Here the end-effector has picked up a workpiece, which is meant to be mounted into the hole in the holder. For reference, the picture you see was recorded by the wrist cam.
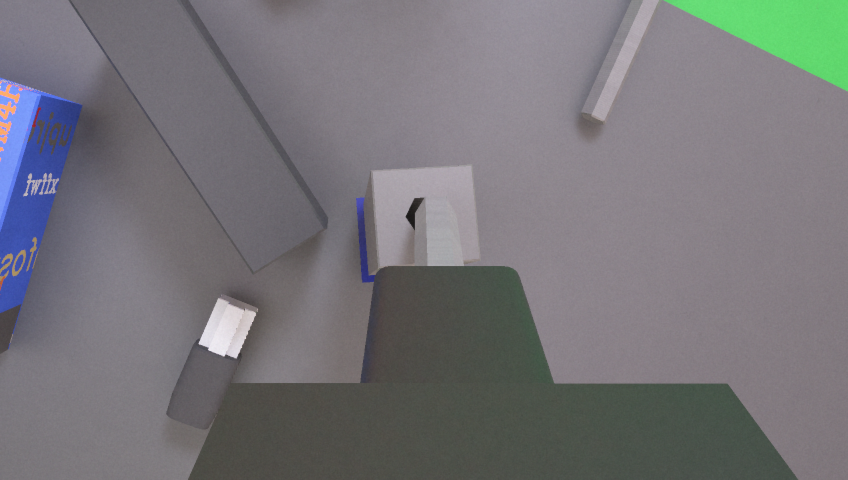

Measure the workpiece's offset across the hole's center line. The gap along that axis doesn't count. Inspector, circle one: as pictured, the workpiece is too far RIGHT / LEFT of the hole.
Right
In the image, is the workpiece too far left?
No
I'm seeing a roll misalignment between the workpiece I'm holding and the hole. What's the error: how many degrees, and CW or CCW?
3.3° CW
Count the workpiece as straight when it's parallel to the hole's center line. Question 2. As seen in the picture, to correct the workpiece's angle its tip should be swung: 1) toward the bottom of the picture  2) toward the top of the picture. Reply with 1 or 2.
1
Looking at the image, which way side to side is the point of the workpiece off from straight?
Right
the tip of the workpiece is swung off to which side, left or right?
right
